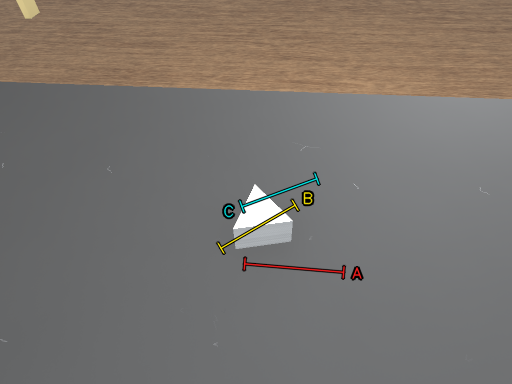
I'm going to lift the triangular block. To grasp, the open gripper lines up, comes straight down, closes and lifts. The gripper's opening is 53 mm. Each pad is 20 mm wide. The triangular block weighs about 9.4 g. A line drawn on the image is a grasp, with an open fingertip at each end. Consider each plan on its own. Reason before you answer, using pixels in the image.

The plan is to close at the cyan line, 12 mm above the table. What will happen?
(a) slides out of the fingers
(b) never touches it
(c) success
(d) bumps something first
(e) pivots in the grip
Open fingertips: (241, 206) and (316, 178)
Way in: a finger hits the triangular block at (244, 210).
Answer: d

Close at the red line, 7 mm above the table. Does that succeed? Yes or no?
Open fingertips: (244, 263) and (343, 272)
Way in: clear.
Between the pads: nothing. They close 5 mm to the side of it.
Answer: No
